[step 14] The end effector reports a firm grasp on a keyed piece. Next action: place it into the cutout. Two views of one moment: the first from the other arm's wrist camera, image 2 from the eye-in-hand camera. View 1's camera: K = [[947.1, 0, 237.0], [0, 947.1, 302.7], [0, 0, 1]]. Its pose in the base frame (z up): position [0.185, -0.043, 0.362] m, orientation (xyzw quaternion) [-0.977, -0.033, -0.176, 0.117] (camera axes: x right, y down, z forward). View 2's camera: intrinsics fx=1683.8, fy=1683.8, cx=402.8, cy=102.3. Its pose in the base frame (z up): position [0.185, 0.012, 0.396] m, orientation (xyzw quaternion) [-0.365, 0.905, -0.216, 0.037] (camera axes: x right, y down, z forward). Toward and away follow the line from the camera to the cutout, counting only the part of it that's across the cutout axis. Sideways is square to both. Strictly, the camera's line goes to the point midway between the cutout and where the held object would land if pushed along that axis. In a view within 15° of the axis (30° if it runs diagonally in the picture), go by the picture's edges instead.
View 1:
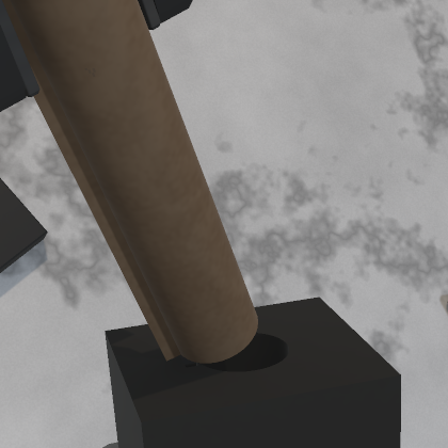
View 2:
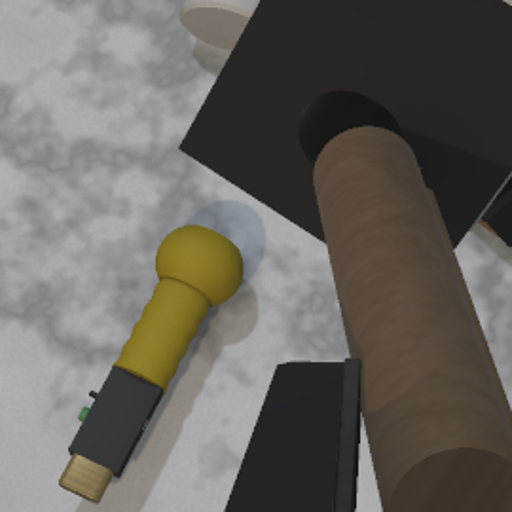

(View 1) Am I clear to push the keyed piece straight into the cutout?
No. Swing the keyed piece's back end 13° right and 23° farther from the camera, pivoting on its tip. Move the keyed piece 2 mm right. Then guide it straight in.
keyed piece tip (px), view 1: [216, 331]
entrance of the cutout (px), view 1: [242, 351]
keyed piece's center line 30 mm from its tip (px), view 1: [80, 14]
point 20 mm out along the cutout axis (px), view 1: [228, 115]
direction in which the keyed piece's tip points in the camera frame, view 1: [0.27, 0.67, 0.69]
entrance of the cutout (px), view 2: [351, 140]
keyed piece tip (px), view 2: [365, 173]
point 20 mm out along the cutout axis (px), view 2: [242, 305]
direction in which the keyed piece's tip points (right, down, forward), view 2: [-0.14, -0.38, 0.91]
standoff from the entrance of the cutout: 2 mm
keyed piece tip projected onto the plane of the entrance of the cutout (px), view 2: [375, 157]
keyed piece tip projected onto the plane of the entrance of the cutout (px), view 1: [218, 354]
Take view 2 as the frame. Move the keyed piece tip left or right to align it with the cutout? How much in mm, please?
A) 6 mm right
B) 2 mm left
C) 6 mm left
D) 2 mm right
B
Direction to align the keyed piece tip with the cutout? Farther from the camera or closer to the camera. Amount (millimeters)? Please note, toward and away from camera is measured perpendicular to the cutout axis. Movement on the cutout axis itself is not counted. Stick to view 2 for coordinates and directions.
0 mm
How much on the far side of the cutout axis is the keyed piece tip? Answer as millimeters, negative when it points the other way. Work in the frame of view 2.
0
